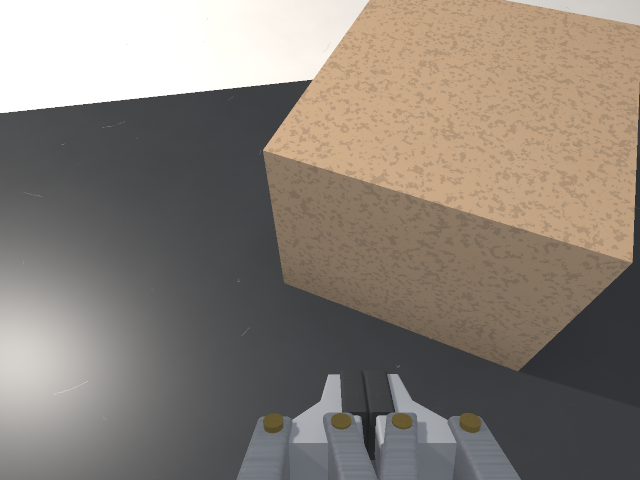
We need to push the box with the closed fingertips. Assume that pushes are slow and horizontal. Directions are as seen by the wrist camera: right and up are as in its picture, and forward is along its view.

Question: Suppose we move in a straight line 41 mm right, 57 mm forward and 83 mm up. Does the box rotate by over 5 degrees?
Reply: No.

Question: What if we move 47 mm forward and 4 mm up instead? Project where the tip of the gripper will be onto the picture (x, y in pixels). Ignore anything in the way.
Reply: (350, 340)

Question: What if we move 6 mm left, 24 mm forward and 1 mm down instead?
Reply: (337, 369)

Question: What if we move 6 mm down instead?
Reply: (362, 414)

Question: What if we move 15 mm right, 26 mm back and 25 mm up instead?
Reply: (446, 320)
